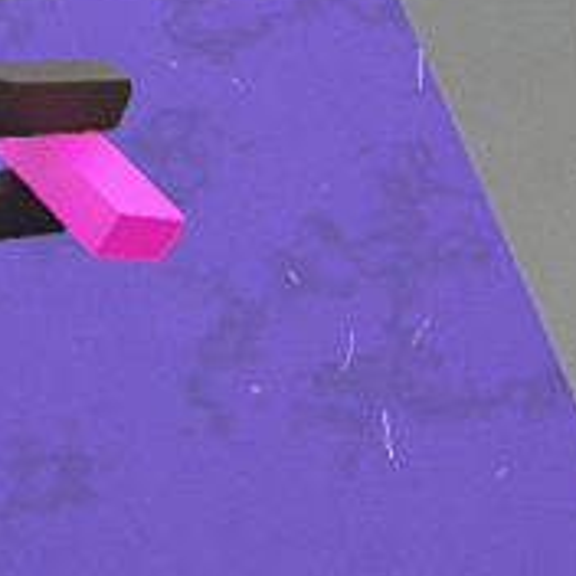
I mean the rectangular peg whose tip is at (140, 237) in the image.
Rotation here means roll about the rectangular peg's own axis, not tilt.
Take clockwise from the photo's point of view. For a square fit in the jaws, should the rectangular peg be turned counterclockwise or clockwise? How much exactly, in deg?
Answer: counterclockwise, 11°
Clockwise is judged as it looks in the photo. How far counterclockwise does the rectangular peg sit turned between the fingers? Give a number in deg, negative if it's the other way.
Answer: -11
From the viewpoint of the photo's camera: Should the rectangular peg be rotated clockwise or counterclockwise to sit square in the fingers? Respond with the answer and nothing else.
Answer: counterclockwise
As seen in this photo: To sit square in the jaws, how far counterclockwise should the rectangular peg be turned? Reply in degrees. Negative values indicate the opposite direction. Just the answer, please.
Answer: 11
